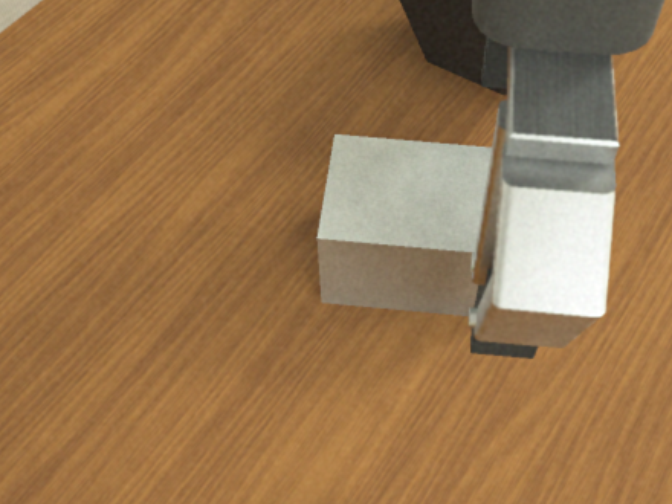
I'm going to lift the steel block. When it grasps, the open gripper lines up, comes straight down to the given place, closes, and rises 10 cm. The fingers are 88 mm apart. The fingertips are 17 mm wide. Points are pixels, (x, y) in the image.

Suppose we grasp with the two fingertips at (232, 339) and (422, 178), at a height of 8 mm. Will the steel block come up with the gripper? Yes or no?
No
